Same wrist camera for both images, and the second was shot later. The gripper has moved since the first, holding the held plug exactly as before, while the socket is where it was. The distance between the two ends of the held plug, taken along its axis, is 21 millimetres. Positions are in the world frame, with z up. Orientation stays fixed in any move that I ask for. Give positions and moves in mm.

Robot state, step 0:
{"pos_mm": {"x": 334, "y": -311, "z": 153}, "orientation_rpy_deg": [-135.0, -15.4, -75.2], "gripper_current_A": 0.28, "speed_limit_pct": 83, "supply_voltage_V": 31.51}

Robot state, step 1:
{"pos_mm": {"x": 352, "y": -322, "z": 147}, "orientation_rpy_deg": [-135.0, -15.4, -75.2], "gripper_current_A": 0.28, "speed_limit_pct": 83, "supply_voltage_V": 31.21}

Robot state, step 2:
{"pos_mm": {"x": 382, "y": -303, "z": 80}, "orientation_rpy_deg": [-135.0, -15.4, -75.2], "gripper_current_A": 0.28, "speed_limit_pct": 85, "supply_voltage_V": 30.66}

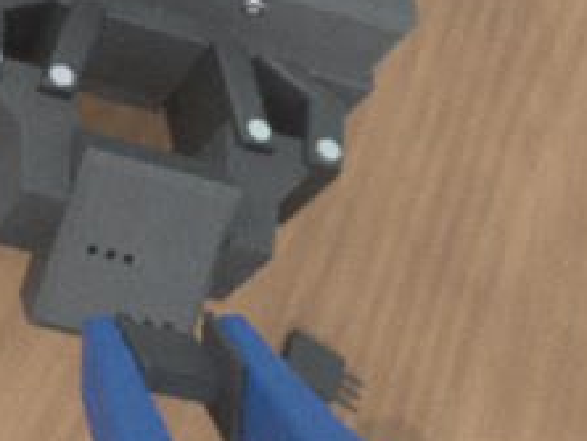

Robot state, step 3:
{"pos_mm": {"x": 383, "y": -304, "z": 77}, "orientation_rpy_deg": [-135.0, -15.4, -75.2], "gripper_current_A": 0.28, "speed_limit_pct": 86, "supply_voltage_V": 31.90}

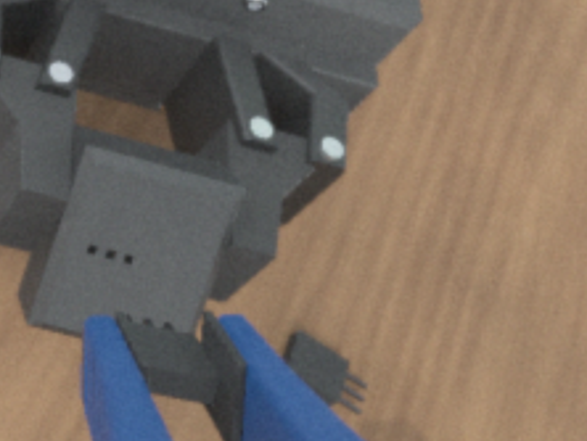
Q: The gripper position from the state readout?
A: {"x": 383, "y": -304, "z": 77}

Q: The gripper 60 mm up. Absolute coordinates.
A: {"x": 383, "y": -304, "z": 137}
